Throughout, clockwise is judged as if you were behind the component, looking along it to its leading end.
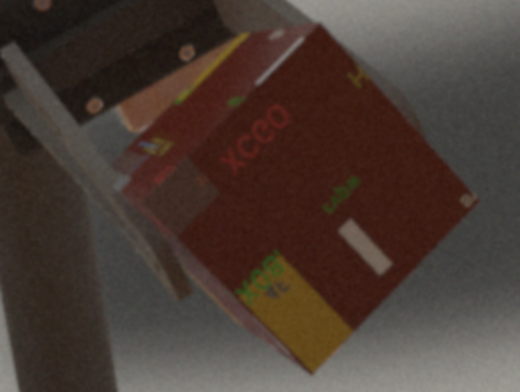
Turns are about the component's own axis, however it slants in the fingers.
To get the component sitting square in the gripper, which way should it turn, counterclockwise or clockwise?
Counterclockwise
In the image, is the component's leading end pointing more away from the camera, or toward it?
Toward
